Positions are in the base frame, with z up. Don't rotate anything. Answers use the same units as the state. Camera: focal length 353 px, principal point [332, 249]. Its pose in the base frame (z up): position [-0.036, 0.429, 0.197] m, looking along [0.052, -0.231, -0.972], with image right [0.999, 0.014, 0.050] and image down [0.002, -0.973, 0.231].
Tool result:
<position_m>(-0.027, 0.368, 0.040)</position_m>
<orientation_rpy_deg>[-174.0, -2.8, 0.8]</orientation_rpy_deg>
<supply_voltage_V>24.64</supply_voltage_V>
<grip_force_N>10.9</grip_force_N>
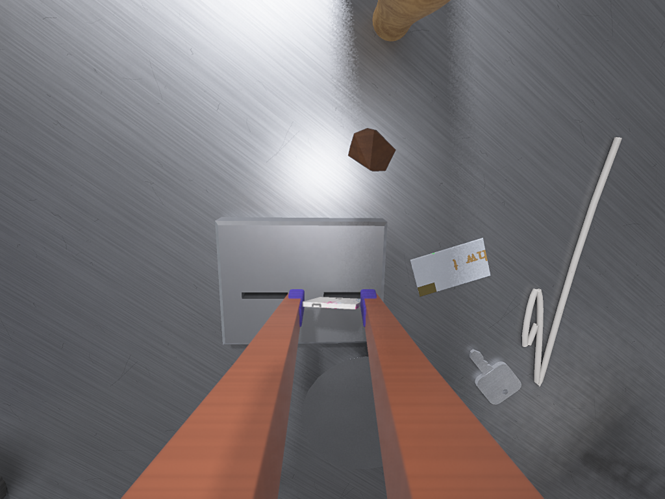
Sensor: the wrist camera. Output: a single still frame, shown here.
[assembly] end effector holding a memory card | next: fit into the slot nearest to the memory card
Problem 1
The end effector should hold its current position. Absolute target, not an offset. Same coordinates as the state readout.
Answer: (-0.027, 0.368, 0.040)
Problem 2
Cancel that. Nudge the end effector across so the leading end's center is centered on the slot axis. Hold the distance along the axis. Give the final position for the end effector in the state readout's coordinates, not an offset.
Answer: (-0.024, 0.365, 0.040)
